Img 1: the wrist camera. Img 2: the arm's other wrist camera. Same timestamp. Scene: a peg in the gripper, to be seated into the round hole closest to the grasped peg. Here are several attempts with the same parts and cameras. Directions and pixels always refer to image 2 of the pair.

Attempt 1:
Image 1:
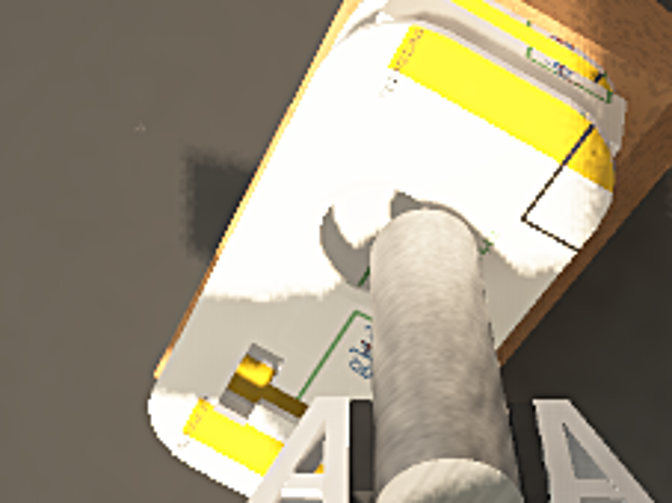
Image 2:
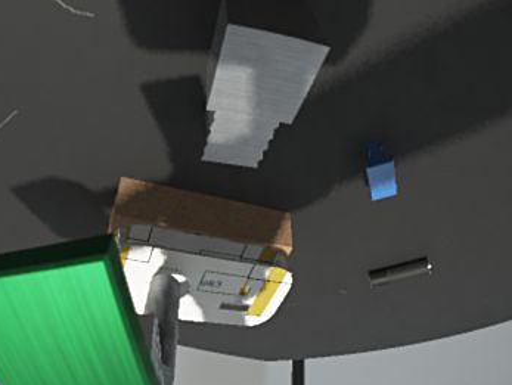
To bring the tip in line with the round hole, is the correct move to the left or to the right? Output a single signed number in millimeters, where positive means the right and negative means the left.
2.7
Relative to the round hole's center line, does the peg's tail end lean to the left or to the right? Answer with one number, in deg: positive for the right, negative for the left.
-7
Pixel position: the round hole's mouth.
[171, 290]

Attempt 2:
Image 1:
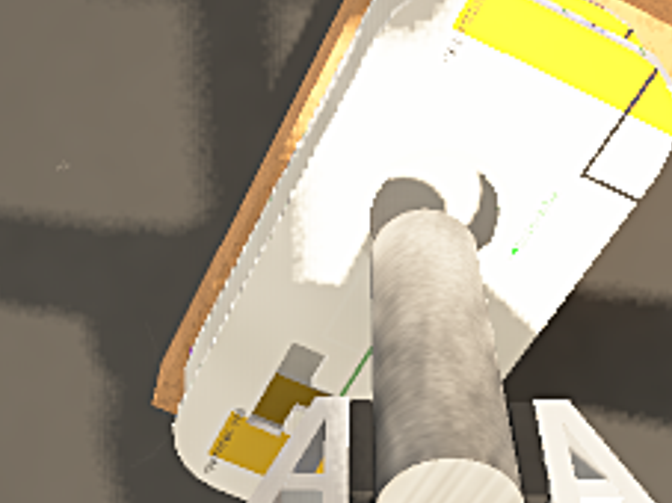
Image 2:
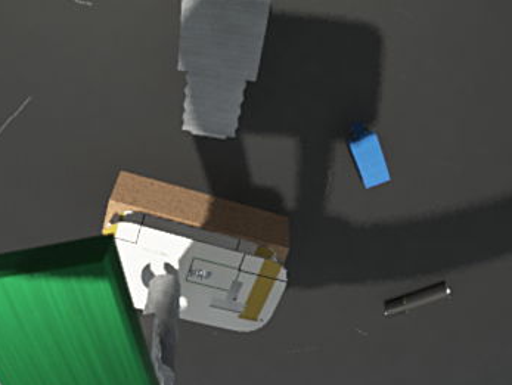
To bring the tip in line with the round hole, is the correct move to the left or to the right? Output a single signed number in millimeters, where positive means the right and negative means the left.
-2.8
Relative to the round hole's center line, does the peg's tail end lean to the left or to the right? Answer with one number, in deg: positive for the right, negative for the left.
-1
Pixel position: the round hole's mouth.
[159, 278]

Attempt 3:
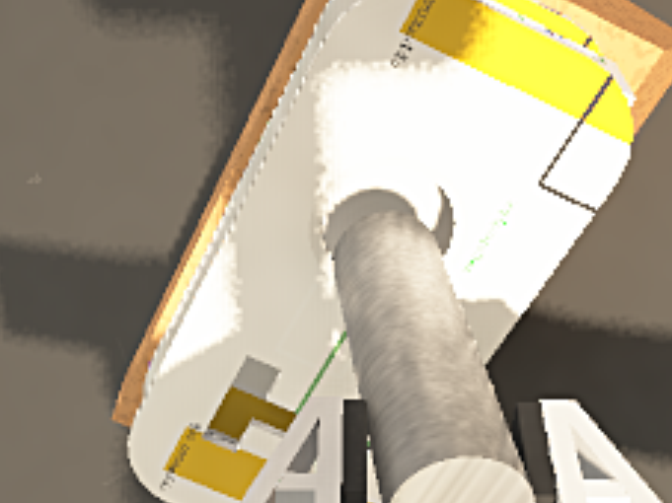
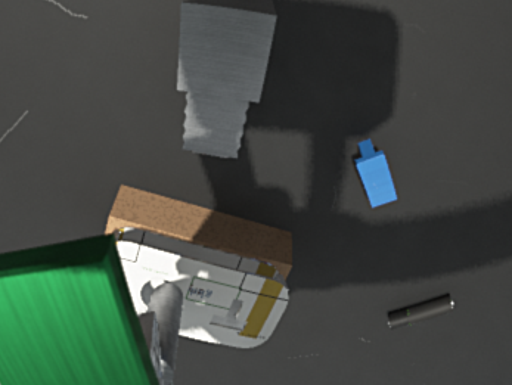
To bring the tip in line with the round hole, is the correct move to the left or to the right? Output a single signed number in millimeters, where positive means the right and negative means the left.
-3.5
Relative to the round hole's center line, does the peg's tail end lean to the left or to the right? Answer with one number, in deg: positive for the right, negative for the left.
-2
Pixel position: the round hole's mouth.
[159, 296]

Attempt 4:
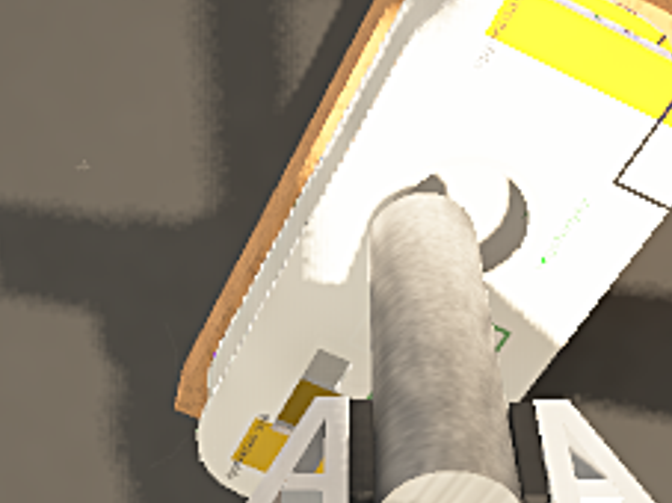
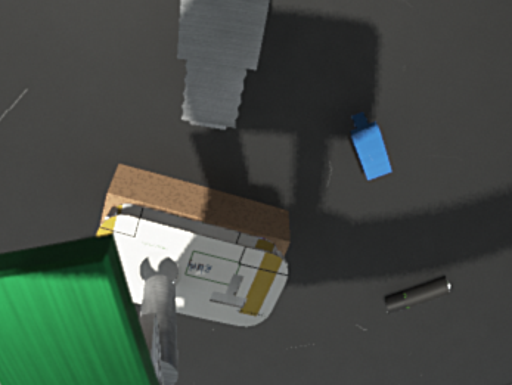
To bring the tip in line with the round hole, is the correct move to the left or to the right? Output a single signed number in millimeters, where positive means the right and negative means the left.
-1.3
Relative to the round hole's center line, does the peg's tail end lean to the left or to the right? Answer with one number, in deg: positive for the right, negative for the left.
2
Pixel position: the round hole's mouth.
[158, 272]

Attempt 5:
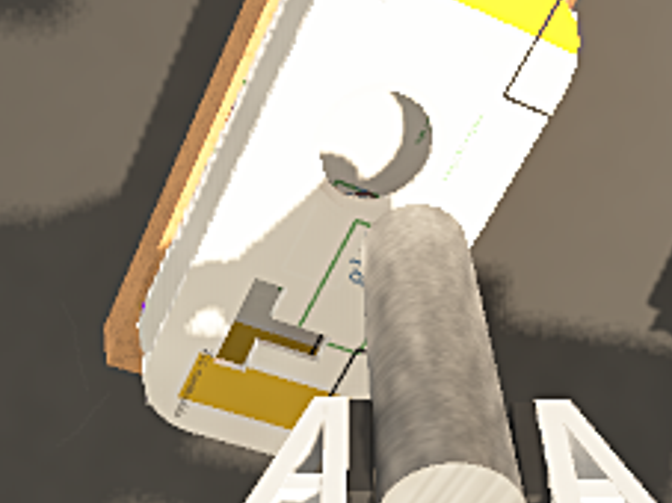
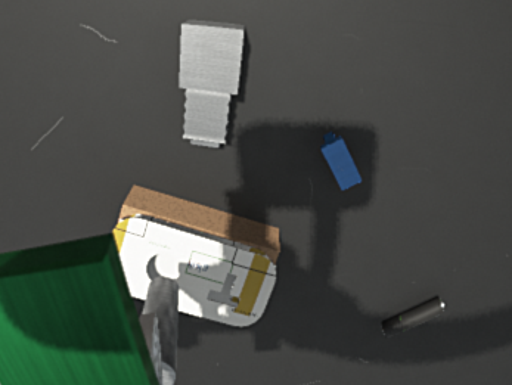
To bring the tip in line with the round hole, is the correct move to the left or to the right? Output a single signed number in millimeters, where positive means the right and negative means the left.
-3.4
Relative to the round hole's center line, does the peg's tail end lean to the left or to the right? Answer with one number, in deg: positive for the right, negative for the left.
6
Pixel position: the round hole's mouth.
[162, 270]

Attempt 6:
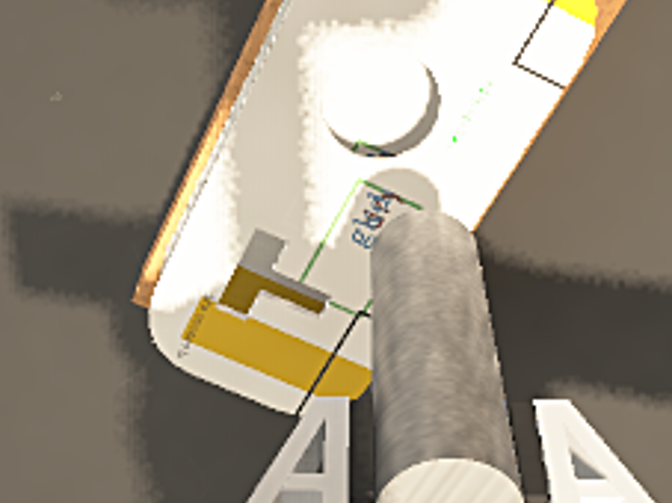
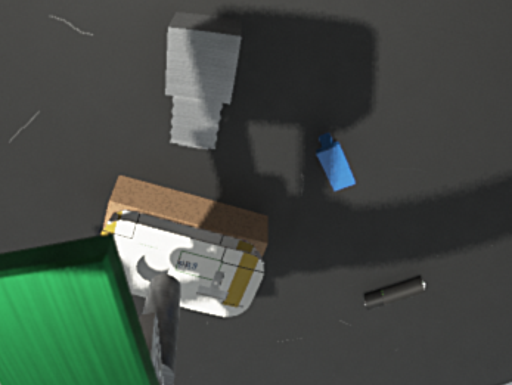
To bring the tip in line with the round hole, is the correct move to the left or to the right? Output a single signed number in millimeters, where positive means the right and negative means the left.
-6.9
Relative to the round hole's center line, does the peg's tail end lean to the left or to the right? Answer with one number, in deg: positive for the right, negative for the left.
-1
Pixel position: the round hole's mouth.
[152, 268]
